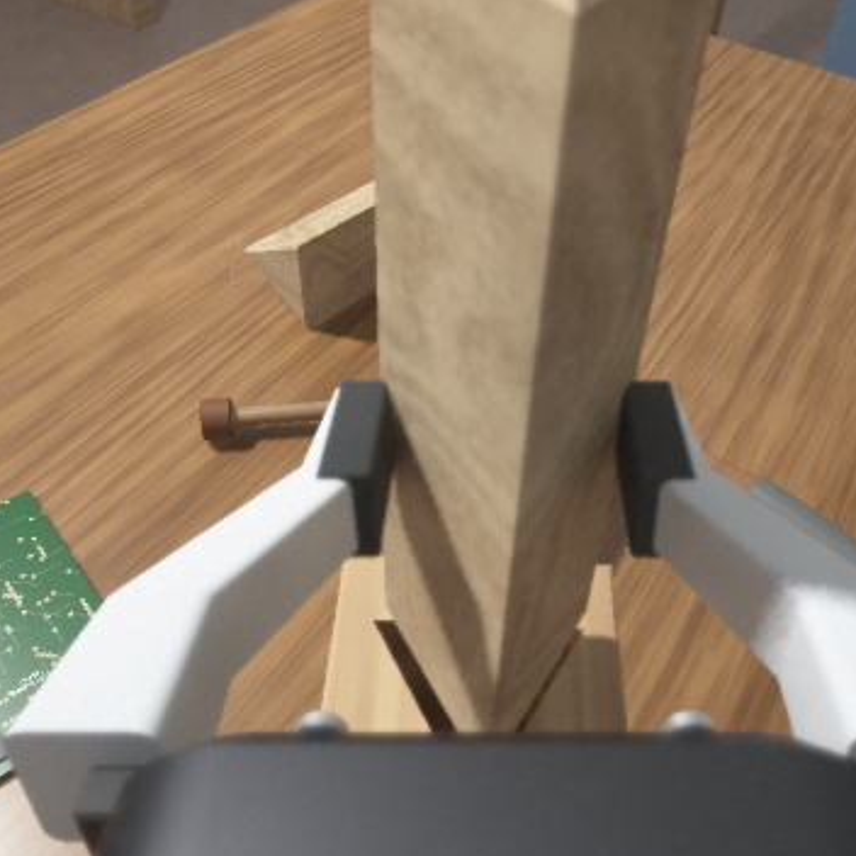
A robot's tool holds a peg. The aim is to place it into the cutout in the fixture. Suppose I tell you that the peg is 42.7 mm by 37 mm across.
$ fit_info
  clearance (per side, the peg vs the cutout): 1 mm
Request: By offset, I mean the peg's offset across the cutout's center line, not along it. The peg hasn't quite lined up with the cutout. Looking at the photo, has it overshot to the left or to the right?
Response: It has overshot to the right.
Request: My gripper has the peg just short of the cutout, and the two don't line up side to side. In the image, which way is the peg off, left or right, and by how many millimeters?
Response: Right, 1.2 mm
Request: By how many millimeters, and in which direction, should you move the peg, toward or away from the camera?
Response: 1.1 mm toward the camera
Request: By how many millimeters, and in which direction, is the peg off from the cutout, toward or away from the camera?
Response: 1.1 mm away from the camera
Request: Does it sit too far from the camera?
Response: Yes.
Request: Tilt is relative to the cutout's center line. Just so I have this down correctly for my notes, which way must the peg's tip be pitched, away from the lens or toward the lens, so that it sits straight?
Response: Away
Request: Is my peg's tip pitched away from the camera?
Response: No.
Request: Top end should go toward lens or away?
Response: toward
